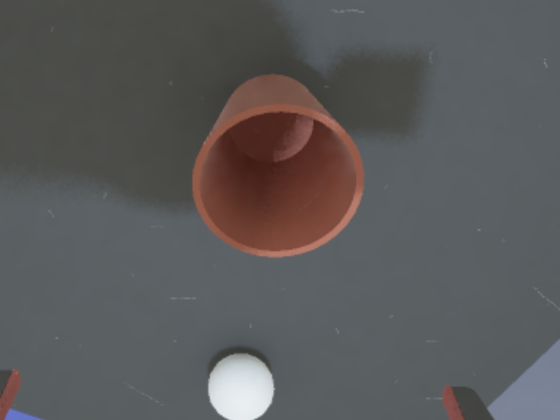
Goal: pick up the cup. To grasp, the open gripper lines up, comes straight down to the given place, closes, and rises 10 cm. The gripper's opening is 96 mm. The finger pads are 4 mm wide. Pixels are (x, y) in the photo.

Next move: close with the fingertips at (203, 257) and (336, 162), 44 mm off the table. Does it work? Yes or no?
No
